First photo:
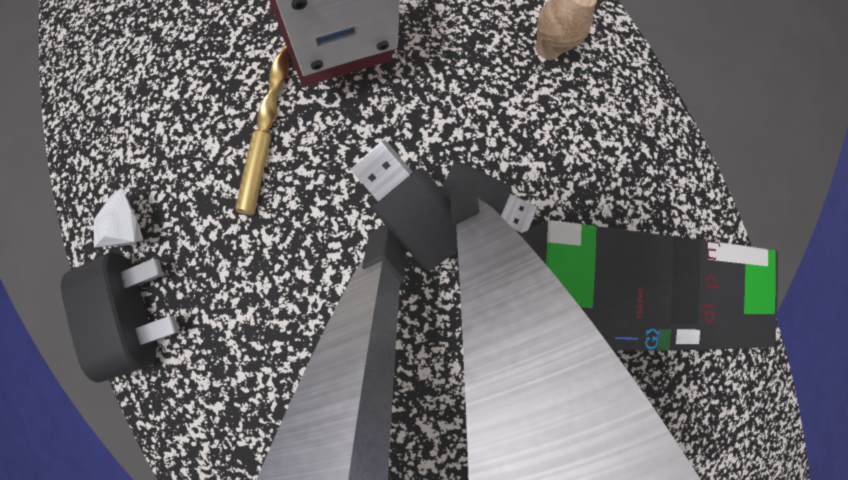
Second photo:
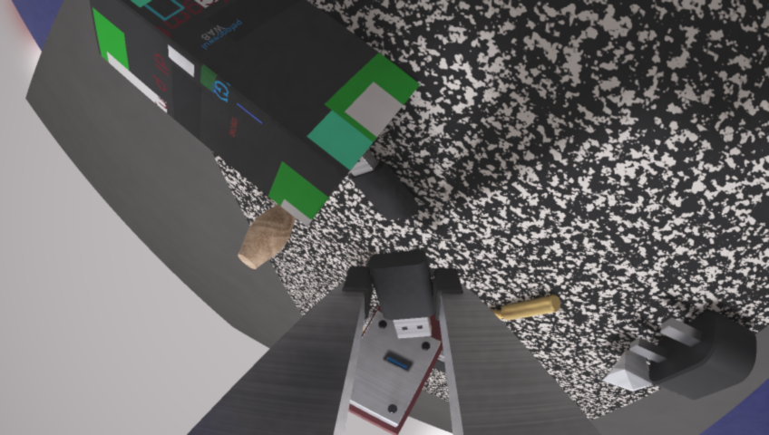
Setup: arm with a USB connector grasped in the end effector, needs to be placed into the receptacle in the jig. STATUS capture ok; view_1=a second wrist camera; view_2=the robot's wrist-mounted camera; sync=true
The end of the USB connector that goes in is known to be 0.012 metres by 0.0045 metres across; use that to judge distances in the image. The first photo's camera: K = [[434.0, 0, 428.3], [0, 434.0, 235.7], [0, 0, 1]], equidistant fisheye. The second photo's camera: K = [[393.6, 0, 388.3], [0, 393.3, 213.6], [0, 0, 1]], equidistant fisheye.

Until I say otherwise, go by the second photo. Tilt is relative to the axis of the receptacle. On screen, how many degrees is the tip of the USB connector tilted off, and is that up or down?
21°, down
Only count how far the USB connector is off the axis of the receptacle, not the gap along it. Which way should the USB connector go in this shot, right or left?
It should go left.
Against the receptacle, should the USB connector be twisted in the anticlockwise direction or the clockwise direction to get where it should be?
clockwise
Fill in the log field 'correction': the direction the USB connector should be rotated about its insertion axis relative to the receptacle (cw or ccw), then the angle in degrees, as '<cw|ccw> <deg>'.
cw 25
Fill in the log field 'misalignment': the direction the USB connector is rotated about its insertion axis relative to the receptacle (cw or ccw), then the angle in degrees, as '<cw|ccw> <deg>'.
ccw 25
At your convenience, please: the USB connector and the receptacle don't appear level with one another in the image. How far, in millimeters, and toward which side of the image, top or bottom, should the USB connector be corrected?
Toward the bottom, 1.6 mm
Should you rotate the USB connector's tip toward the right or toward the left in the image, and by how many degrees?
Toward the left, 14°
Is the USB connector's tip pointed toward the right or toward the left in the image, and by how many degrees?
Toward the right, 14°
